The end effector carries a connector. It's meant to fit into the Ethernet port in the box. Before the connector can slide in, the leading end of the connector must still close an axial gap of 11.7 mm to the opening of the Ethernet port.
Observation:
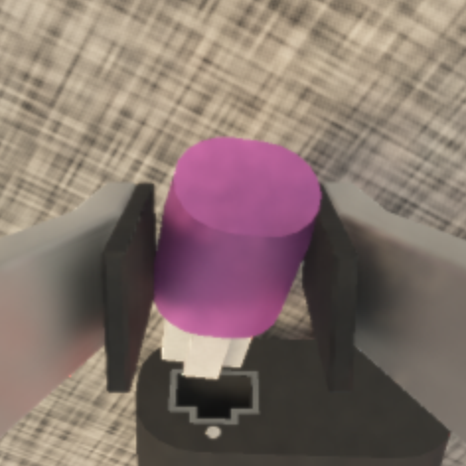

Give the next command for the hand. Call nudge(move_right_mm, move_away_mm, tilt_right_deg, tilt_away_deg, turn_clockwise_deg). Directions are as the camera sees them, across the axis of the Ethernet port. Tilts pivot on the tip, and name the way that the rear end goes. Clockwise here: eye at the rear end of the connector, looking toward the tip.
nudge(2.2, 1.5, -7, 17, 0)
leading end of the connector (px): [201, 344]
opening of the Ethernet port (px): [214, 391]
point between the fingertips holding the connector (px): [229, 235]
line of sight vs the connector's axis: 29°
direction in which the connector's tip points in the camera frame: [-0.16, 0.55, 0.82]
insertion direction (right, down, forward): [-0.04, 0.78, 0.62]
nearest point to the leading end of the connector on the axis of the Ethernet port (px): [216, 337]
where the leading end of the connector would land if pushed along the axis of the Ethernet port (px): [200, 397]
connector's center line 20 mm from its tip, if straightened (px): [205, 237]
